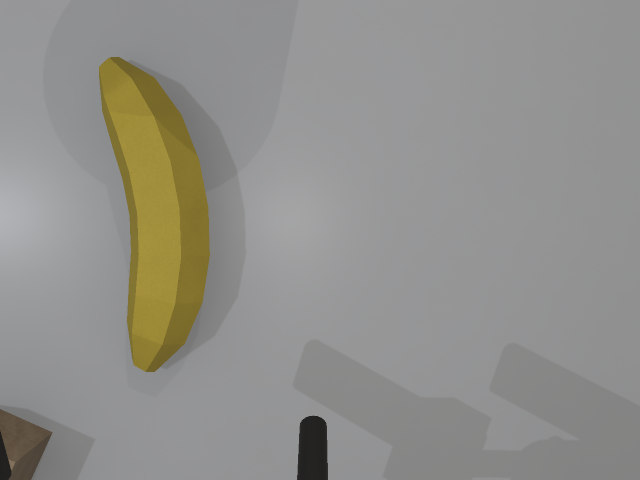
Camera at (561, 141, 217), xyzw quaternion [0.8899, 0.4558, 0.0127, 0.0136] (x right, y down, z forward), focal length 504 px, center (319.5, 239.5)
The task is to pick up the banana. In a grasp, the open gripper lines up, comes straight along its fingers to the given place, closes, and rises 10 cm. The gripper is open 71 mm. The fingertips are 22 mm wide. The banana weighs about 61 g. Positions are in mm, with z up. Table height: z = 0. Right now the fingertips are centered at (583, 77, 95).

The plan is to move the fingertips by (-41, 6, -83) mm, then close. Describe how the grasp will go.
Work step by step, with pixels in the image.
Open fingertips: (82, 264) and (258, 267)
Their height above the table: 12 mm
Way in: clear.
The fingers overlap it by 18 mm from their tips.
Width at the pads: 31 mm
Once gripped, the pads press on it about 15° from head-on.
Weight: about 61 g
Center of mass: (158, 212)
The pads can hold that.
Answer: It's held firmly, and lifts cleanly.

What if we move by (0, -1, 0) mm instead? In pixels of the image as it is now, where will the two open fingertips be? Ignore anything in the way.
(3, 446) and (295, 450)

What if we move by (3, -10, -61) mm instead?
(92, 392) and (287, 395)
